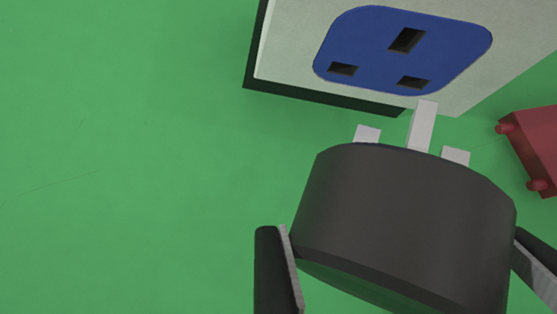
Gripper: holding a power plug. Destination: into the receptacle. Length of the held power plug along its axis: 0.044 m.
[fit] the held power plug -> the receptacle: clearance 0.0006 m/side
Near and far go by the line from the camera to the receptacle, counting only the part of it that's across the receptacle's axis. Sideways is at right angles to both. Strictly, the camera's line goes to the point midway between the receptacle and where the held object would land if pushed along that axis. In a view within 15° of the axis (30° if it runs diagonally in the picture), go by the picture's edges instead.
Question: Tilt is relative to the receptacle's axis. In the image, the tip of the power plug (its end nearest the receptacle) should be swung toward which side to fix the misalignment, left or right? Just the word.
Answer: left
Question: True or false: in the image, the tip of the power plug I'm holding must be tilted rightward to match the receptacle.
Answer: False
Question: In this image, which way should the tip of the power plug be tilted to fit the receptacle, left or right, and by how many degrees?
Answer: Left, 13 degrees
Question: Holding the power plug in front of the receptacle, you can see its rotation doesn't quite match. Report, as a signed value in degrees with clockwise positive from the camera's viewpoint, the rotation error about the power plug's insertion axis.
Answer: -17 degrees
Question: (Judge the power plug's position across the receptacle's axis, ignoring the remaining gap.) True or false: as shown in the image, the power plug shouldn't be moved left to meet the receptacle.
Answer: False
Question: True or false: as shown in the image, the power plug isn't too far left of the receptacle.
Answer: True
